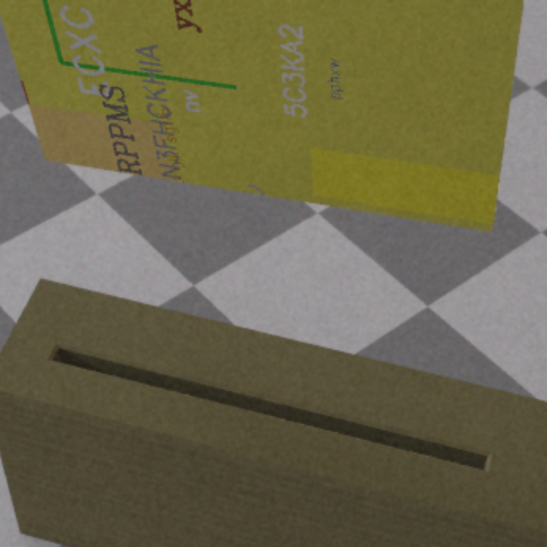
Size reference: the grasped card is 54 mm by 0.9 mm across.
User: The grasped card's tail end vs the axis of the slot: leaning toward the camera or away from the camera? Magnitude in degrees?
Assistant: Toward, 3.5°
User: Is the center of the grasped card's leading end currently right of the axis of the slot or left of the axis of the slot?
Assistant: Left
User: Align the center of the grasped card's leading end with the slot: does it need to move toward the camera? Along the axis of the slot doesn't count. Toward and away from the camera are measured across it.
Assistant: Yes
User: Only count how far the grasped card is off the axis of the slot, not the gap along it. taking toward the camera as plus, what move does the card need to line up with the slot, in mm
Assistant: +15.6 mm
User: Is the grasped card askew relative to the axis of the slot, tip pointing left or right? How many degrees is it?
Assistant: Right, 6.0°
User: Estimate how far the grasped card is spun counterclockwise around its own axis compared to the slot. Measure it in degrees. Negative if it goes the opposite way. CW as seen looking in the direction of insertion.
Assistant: 0.0
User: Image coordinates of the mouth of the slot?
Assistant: (265, 405)
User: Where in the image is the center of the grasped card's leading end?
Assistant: (260, 193)
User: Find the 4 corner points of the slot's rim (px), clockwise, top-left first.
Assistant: (60, 346), (486, 453), (483, 467), (53, 358)
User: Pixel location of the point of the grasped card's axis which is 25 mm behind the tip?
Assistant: (241, 14)
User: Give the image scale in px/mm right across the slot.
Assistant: 8.1
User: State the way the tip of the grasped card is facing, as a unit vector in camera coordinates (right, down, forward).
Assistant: [0.08, 0.52, 0.85]
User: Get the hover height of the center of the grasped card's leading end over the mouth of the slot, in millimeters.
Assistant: 20.2 mm
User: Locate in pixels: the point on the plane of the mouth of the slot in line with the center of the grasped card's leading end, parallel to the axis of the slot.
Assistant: (255, 308)
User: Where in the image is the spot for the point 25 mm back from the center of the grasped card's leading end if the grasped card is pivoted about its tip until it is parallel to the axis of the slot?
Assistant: (269, 4)
